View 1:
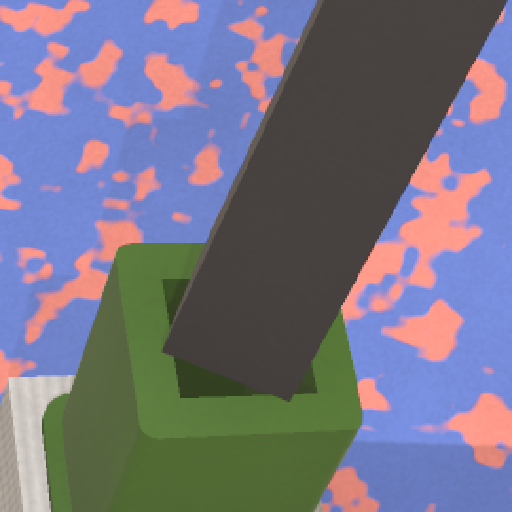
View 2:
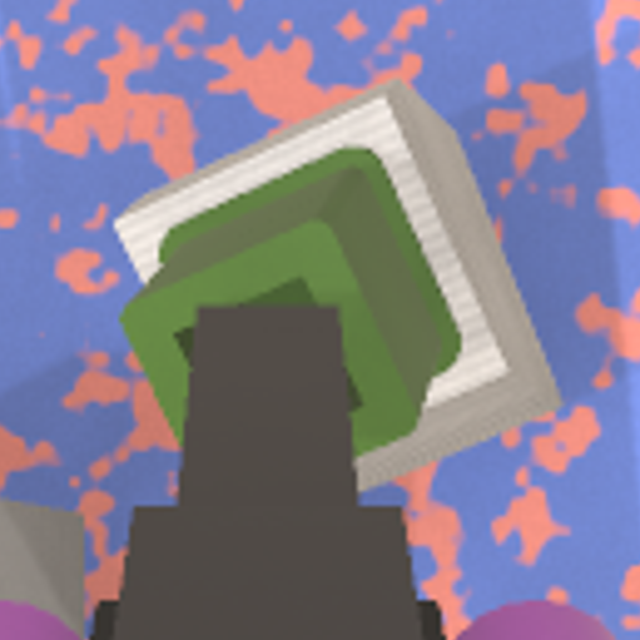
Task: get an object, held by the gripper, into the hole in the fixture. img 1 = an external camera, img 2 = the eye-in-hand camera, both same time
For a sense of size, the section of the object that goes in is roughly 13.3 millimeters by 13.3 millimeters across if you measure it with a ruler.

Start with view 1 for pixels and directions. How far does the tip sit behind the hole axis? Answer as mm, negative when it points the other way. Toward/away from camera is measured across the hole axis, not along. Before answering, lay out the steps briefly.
View 1: tip at x=243, y=328, hole at x=239, y=336
View 2: tip at x=267, y=373, hole at x=268, y=369
Let g be the gap along the axis, d the offset away from view 1's camera, and s the offset to the right in view 1
s ≈ 0.1 mm
In view 1 it looks 0.8 mm out along the axis: 0.56 g + 0.83 d = 0.8
In view 2 it looks 0.1 mm across the axis (right is positive): 0.89 d + 0.45 s = 0.1
Solving: g = 1.3 mm, d = 0.1 mm
Answer: 0.1

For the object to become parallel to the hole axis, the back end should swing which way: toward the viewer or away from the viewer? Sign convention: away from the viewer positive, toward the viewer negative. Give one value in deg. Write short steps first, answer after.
If it were straight, the object would be seen about 34° from end-on
It's seen about 42° from end-on
Its back end leans 42 - 34 = 8° away from the viewer, so its tip points toward the viewer
Answer: -8

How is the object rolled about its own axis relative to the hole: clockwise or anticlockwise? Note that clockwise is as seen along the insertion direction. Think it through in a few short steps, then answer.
Across its tip, its midline runs from x=180, y=303 to x=305, y=353
Matched to the hole, that would run from x=178, y=326 to x=306, y=330
So it's rolled about 26° clockwise
Answer: clockwise

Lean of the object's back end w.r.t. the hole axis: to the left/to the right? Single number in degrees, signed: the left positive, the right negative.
-2

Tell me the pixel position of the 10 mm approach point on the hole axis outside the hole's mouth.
x=262, y=282

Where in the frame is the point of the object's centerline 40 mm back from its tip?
x=381, y=51

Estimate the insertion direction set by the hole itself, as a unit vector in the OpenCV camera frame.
[-0.36, 0.57, 0.74]

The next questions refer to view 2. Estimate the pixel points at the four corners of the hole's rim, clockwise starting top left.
x=173, y=333, x=303, y=275, x=364, y=406, x=235, y=461

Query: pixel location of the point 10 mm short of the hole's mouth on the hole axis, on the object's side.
x=254, y=394

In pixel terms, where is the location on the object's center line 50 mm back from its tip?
x=267, y=549

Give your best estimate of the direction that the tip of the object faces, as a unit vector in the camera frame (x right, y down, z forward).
[0.00, -0.36, 0.93]

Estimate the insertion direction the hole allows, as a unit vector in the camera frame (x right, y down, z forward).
[0.13, -0.32, 0.94]

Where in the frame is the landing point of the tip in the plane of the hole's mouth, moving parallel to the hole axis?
x=269, y=370

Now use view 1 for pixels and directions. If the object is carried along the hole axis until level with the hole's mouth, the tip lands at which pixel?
x=240, y=335

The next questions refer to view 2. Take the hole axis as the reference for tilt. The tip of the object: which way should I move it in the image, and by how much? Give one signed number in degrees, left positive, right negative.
-7°

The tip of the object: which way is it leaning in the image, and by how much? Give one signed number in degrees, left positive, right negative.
7°
